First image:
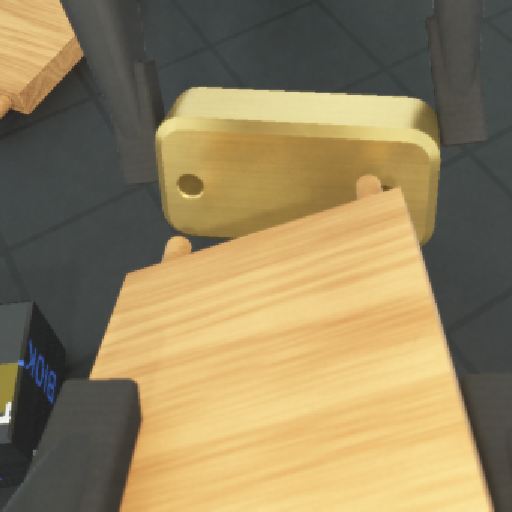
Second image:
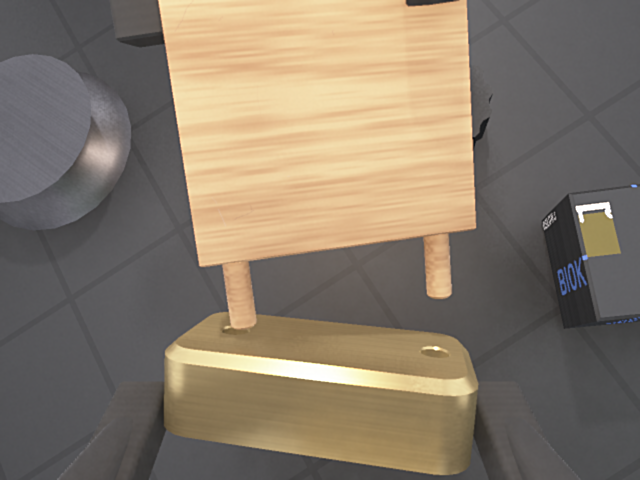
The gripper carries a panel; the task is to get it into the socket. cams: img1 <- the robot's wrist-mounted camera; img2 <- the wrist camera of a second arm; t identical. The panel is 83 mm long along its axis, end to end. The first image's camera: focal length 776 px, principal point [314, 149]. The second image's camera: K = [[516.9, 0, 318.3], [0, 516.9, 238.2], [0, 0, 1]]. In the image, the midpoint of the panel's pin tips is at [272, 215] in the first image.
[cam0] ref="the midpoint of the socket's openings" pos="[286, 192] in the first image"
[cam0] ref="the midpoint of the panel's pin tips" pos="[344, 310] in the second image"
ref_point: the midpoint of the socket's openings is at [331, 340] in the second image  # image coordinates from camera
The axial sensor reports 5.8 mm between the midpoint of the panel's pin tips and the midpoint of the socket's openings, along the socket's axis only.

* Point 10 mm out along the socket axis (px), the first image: [278, 219]
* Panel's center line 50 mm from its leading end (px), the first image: [262, 387]
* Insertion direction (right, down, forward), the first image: [0.12, -0.49, 0.87]
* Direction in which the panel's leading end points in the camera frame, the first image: [-0.02, -0.41, 0.91]
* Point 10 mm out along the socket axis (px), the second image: [334, 291]
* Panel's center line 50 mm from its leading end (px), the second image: [319, 49]
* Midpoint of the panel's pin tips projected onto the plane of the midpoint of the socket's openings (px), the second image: [342, 338]
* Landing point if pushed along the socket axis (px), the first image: [277, 199]
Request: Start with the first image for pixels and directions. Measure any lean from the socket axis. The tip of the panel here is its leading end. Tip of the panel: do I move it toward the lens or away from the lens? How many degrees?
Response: Toward the lens, 7°
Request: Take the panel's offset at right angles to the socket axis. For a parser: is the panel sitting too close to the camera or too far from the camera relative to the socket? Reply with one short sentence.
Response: It is too far from the camera.
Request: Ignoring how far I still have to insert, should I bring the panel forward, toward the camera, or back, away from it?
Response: I should bring it forward.
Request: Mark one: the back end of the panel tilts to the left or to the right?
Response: right
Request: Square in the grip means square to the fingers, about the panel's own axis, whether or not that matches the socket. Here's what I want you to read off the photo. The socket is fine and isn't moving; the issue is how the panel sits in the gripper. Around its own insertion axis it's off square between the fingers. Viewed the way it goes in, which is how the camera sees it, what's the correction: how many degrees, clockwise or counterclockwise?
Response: 19 degrees clockwise
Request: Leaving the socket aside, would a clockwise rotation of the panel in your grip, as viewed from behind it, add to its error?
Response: No
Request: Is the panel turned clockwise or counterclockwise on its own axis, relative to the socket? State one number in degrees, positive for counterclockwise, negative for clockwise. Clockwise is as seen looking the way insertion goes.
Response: 19
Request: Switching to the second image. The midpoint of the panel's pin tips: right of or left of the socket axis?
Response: Right
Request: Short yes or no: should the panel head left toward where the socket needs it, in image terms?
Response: Yes
